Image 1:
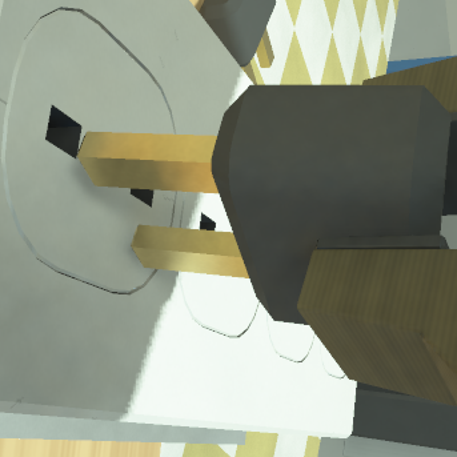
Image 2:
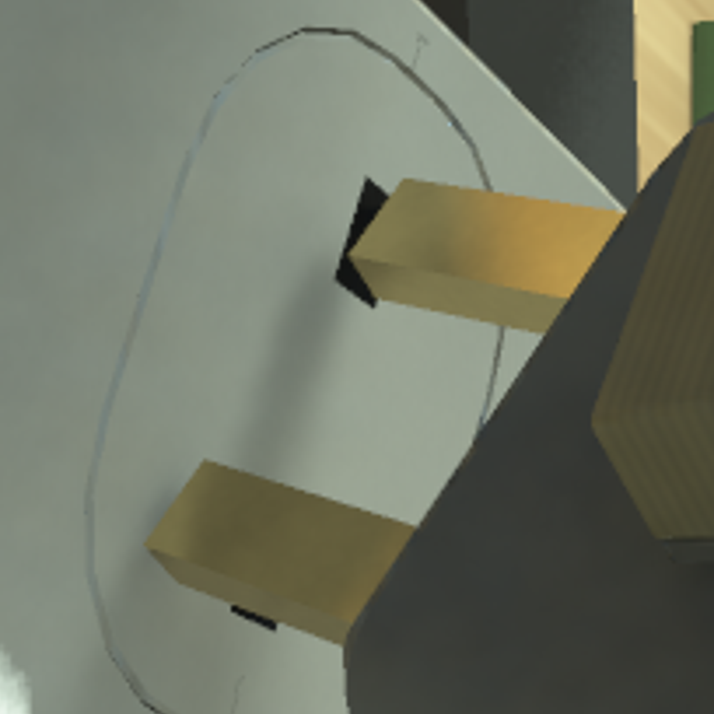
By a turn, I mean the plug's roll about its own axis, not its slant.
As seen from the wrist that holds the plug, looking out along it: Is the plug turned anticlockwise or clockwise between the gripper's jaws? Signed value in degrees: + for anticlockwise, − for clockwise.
3
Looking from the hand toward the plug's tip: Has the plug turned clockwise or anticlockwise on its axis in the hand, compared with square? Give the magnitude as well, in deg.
anticlockwise, 3°
